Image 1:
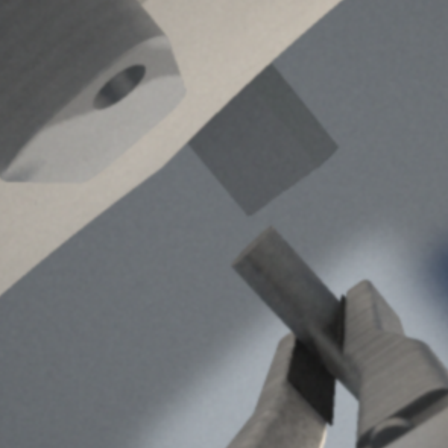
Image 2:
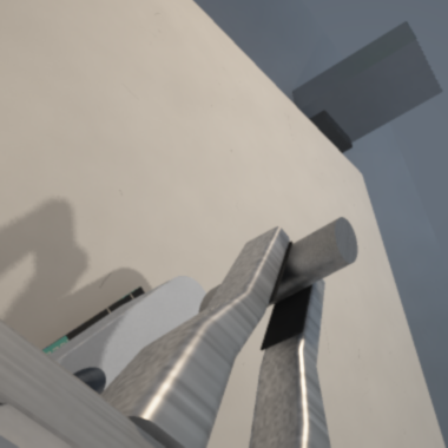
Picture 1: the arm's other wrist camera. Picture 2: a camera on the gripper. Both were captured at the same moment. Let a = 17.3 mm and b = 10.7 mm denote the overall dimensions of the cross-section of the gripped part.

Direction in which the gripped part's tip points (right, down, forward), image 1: [-0.64, -0.72, -0.25]
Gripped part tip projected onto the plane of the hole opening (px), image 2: (125, 354)
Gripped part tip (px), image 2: (215, 309)
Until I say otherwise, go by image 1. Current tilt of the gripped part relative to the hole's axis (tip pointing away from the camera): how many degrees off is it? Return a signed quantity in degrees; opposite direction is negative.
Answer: +2
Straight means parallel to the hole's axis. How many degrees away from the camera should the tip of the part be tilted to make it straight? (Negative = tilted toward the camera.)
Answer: -2°
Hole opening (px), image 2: (78, 393)
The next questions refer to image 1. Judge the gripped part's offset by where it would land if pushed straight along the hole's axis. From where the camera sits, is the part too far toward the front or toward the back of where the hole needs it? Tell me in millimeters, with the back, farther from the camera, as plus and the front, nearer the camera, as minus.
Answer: +17.4 mm
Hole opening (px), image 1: (119, 87)
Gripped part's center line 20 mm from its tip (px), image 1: (318, 318)
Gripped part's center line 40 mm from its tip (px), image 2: (322, 252)
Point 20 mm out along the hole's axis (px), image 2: (131, 367)
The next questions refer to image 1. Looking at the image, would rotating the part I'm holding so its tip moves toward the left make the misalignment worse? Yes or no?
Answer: Yes
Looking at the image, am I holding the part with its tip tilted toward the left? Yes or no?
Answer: Yes
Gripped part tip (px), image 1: (251, 245)
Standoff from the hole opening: 36.9 mm
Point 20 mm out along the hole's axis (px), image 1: (193, 177)
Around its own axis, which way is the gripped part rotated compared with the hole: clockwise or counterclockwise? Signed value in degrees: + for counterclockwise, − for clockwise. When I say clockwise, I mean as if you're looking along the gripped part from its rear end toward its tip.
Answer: +16
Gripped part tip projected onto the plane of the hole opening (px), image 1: (133, 102)
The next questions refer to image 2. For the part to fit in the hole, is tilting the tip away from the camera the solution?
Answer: No
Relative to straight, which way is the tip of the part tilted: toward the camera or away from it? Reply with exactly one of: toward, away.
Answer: away
